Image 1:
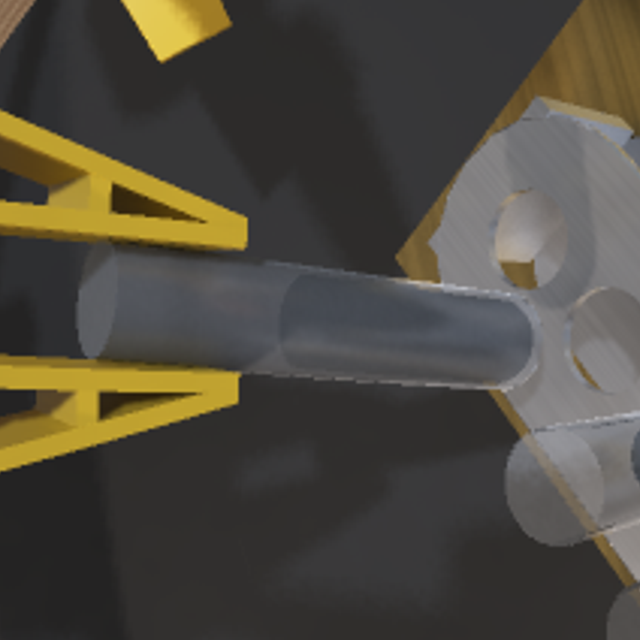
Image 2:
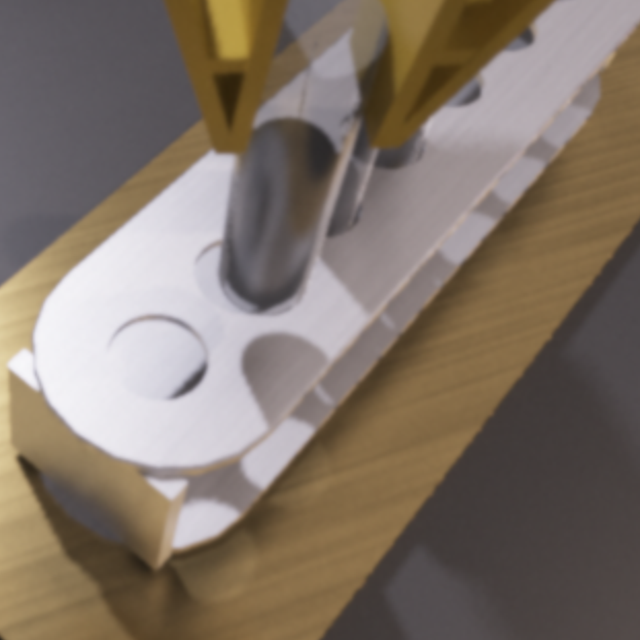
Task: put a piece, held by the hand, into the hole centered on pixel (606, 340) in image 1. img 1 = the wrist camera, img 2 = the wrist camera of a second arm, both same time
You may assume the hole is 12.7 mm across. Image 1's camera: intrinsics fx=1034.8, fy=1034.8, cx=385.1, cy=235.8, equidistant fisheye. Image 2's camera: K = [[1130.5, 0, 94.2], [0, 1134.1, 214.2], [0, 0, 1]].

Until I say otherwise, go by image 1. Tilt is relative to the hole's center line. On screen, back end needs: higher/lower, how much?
Lower, 6°

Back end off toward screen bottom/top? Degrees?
Toward screen top, 6°

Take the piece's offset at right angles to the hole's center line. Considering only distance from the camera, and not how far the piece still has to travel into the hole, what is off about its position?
It is too far from the camera

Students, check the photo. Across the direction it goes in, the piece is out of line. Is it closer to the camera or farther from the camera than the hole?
Farther

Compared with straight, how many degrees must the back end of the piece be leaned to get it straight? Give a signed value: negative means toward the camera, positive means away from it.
-11°

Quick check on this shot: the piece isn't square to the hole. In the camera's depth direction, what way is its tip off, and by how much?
Toward the camera, 11°
